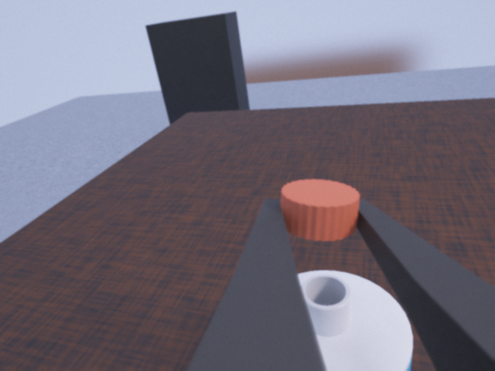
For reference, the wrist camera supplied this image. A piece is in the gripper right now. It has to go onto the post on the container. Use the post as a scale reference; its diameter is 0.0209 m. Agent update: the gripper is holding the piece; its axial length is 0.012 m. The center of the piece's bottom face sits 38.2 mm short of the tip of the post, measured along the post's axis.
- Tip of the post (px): (325, 290)
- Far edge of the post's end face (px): (324, 274)
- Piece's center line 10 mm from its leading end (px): (319, 197)
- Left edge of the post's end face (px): (301, 290)
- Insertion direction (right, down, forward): [0.14, 0.88, 0.46]
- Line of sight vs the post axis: 45°
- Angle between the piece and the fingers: 90°
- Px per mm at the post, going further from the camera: 1.7
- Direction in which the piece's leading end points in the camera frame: [0.00, 0.94, 0.34]
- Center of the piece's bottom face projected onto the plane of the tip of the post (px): (321, 299)

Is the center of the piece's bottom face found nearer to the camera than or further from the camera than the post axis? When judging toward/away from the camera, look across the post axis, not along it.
Nearer

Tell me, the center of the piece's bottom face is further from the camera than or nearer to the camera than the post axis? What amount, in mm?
Nearer, 5.1 mm

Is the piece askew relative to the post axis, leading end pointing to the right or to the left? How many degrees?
Left, 7°

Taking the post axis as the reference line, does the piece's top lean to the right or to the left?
Right

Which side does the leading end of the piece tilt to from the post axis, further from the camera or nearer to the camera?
Nearer

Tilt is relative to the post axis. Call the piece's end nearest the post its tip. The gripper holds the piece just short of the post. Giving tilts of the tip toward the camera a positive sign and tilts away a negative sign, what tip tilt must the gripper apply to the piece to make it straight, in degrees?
-9°
